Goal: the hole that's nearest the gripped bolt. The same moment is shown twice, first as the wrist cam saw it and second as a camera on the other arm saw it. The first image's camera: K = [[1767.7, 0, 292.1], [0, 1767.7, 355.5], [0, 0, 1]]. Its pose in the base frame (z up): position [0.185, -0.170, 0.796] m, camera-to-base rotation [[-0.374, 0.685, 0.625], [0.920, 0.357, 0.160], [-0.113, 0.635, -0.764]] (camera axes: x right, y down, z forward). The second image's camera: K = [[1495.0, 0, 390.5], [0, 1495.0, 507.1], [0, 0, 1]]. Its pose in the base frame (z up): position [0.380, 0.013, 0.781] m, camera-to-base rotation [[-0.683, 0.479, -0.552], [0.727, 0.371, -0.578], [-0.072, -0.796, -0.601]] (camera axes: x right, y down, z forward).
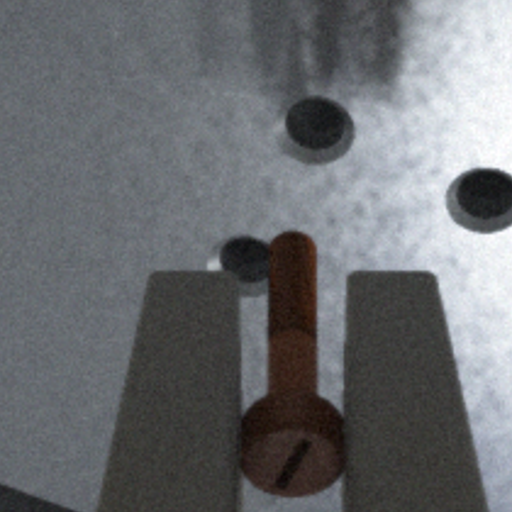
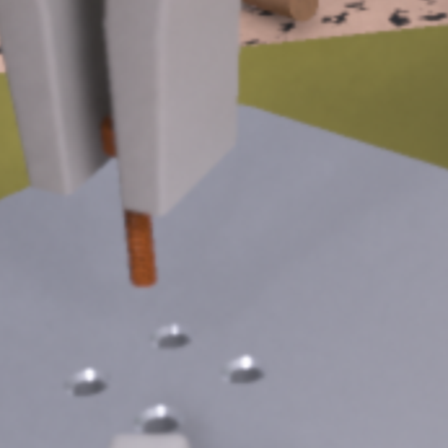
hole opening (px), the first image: (313, 130)
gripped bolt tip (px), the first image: (292, 248)
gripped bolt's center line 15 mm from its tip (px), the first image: (292, 370)
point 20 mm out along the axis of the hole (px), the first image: (286, 270)
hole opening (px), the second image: (172, 336)
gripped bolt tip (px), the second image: (143, 281)
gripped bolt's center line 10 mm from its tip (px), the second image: (137, 220)
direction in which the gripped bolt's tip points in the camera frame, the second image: [-0.02, 0.76, 0.65]
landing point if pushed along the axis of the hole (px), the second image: (157, 349)
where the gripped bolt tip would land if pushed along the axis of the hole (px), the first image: (307, 169)
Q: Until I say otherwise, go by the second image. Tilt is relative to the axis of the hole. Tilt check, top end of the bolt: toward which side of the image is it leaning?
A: Right
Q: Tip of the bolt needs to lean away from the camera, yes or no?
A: No
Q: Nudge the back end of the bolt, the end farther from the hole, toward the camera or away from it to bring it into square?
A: Away from it
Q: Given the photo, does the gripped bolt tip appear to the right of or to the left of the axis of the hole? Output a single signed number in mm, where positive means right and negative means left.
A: -2.7
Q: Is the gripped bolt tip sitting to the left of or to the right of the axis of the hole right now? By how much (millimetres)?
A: 2.7 mm left
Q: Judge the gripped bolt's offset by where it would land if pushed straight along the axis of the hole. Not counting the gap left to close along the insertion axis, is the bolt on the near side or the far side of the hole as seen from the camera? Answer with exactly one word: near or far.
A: near
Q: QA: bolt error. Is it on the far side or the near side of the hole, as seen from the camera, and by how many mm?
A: Near side, 3.1 mm
